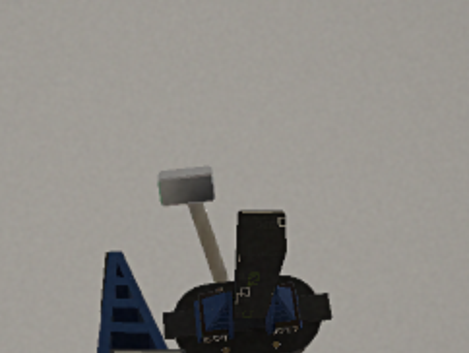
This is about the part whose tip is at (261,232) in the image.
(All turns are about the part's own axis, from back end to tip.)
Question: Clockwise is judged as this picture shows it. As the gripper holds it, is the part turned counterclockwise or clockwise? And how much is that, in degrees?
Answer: 8° clockwise
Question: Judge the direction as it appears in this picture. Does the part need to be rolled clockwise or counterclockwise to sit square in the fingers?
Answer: Counterclockwise
